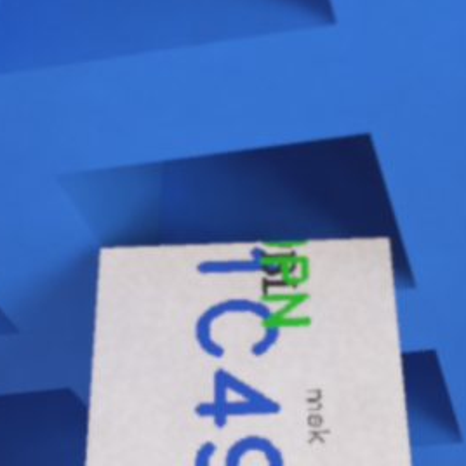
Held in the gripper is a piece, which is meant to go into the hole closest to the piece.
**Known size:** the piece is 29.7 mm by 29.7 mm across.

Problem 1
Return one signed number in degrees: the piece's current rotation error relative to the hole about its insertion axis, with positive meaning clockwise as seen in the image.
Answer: 12.2
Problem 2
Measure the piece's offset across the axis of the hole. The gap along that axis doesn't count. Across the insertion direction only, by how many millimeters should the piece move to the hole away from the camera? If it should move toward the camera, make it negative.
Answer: -14.8 mm
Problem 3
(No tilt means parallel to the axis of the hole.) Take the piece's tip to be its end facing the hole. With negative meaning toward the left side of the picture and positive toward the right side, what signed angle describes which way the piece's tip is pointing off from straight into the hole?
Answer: -1.6°
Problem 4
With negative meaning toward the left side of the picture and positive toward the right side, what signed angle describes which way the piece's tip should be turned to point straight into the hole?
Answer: +1.6°
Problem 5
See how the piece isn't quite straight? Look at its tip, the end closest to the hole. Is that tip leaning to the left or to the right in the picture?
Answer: Left
